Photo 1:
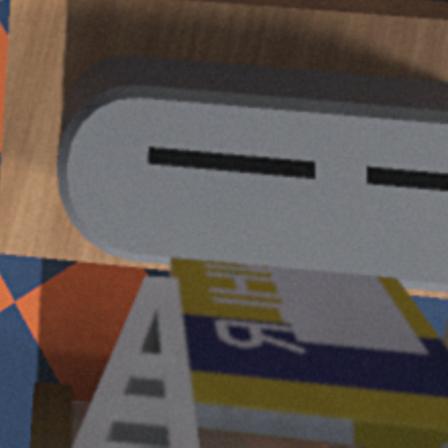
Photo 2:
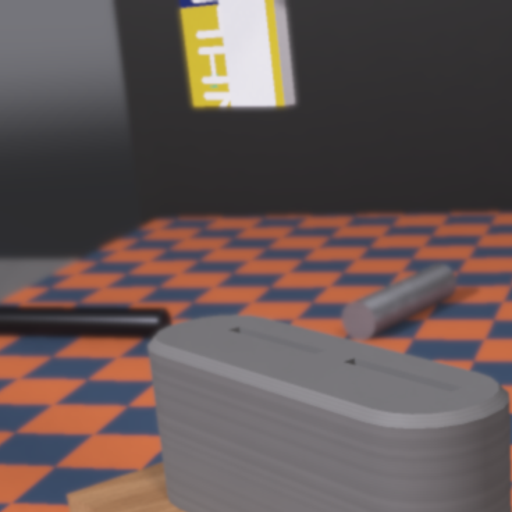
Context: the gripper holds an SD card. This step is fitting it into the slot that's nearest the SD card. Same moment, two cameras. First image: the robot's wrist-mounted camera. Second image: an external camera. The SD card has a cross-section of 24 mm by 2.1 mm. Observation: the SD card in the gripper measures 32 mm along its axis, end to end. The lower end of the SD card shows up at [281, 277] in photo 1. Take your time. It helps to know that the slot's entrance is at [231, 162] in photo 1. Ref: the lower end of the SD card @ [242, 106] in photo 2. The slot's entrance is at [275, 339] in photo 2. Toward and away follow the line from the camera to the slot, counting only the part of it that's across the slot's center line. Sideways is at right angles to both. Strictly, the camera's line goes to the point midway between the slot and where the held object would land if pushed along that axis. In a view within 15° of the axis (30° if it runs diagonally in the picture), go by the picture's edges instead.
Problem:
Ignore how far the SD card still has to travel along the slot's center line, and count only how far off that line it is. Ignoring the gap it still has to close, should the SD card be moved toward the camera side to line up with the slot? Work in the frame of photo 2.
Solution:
No

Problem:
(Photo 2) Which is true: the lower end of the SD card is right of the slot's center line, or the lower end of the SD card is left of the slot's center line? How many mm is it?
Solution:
1.8 mm left

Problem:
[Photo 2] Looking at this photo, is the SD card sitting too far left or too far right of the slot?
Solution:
It's sitting too far left.

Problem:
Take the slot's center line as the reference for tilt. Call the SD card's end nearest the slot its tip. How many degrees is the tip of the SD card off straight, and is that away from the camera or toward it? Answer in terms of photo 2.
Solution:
2°, toward the camera

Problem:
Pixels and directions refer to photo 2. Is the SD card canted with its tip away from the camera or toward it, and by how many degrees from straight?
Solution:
Tip toward the camera, 2°

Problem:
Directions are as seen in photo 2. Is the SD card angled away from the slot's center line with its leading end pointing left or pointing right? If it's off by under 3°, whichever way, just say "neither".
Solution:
neither
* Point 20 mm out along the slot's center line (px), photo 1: [254, 203]
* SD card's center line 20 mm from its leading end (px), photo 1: [317, 361]
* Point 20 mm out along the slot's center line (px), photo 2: [264, 223]
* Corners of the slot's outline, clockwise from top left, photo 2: [228, 329], [239, 326], [326, 350], [314, 353]
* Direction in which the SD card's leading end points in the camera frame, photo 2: [0.08, 0.93, 0.37]
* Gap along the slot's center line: 38.8 mm
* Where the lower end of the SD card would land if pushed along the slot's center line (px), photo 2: [265, 342]
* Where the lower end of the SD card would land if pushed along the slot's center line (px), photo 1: [229, 178]

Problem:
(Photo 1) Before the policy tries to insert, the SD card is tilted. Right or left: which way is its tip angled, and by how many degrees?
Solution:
Right, 2 degrees

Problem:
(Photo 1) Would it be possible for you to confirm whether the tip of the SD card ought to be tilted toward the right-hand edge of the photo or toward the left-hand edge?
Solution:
It ought to be tilted toward the left-hand edge.
